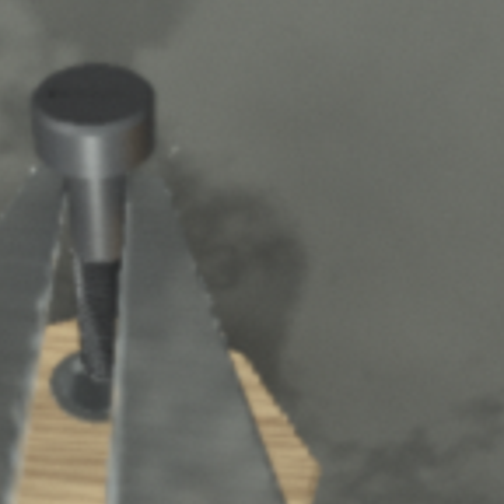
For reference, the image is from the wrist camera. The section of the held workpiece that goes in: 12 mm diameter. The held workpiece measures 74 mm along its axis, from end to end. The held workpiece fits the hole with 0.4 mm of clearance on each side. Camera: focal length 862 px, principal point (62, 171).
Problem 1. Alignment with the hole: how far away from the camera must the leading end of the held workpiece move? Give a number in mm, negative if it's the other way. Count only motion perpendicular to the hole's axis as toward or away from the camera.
1.5
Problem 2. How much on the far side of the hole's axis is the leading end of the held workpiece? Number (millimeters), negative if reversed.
-1.5
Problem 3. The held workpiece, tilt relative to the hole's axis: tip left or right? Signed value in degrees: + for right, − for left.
6.7
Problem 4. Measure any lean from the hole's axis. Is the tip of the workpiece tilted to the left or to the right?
The tip is tilted to the right.
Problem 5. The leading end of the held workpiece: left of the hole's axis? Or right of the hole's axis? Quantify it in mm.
Right, 1.9 mm
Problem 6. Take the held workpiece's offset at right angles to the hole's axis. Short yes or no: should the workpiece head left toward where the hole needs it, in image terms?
Yes
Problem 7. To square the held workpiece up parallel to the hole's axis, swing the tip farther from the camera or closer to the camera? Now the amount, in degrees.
Closer, 3.0°
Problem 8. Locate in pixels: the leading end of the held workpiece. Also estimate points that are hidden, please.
(106, 362)
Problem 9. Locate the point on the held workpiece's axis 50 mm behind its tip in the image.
(97, 197)
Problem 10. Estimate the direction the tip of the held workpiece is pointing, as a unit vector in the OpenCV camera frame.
[0.06, 0.78, 0.62]
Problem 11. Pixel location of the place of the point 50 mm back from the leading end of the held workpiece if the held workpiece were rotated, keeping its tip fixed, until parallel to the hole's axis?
(128, 191)
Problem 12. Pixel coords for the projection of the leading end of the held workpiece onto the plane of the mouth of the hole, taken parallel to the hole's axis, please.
(102, 390)
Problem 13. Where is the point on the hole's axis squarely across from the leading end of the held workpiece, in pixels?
(98, 356)
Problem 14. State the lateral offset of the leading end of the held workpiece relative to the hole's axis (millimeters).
2.5 mm
